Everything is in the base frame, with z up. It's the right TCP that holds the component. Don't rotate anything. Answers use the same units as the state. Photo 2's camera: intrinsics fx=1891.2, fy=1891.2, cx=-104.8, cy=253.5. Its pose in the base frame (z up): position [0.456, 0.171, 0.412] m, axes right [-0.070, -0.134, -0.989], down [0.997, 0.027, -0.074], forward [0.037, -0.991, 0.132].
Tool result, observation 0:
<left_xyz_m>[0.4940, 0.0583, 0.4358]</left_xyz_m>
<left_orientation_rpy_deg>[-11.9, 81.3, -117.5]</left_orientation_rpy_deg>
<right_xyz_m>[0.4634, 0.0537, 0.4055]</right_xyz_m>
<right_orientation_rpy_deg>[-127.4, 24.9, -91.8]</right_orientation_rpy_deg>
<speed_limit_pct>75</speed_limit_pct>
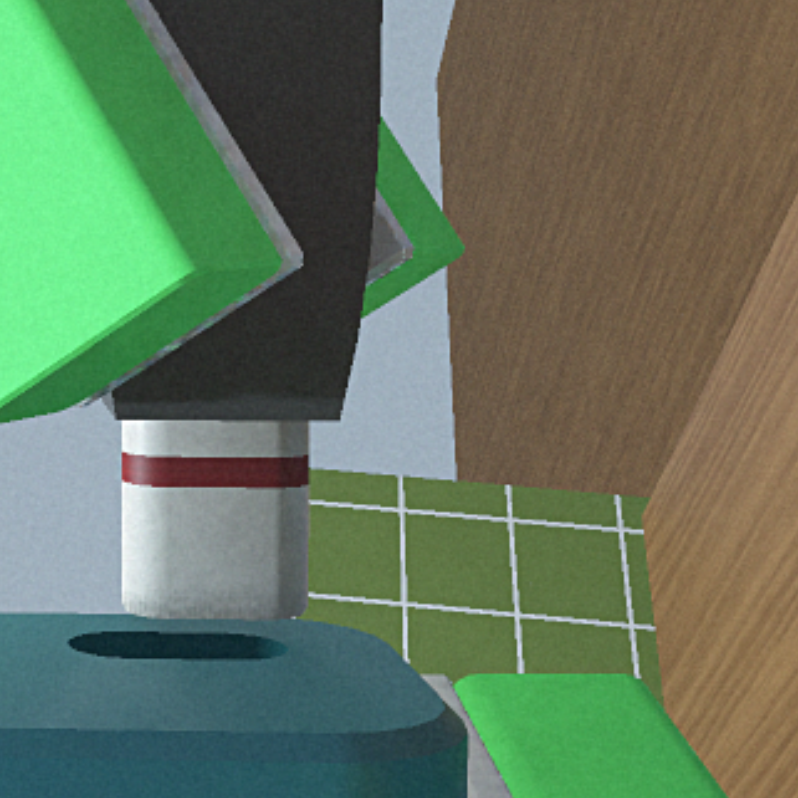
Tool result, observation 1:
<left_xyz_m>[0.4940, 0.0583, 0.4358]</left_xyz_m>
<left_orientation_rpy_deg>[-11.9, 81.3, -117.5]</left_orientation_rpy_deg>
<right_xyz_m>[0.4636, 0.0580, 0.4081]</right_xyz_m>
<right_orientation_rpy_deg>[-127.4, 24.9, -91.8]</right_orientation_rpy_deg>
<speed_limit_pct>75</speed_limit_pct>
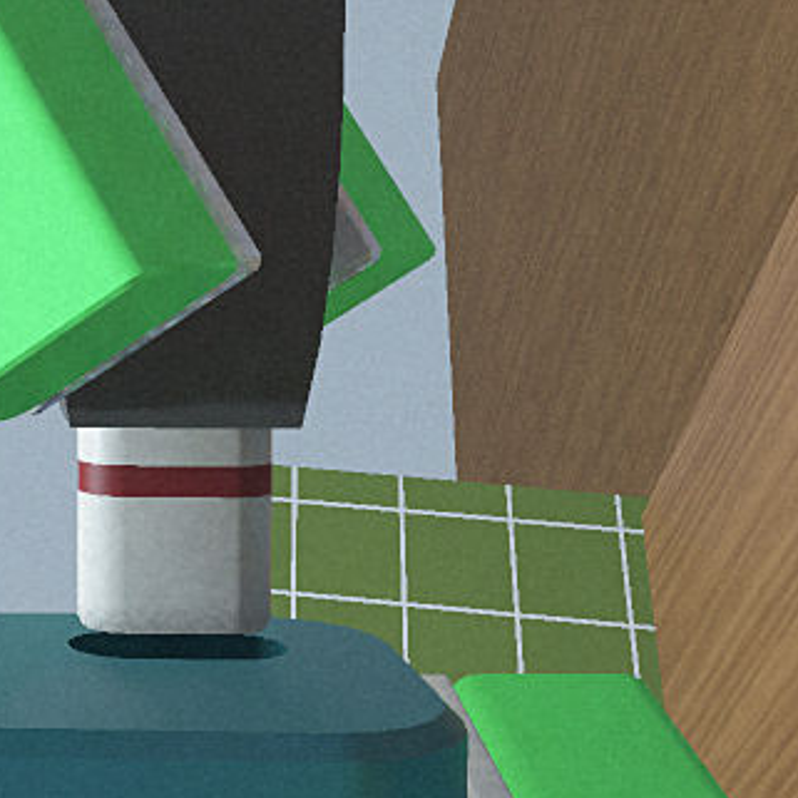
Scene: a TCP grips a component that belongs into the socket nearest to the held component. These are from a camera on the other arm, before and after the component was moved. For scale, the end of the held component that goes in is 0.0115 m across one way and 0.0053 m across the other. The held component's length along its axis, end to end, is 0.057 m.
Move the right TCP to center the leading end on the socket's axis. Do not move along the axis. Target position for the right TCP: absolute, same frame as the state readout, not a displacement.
[0.4636, 0.0580, 0.4079]
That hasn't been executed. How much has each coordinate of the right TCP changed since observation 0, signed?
[0.0002, 0.0043, 0.0026]
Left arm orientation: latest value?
[-11.9, 81.3, -117.5]
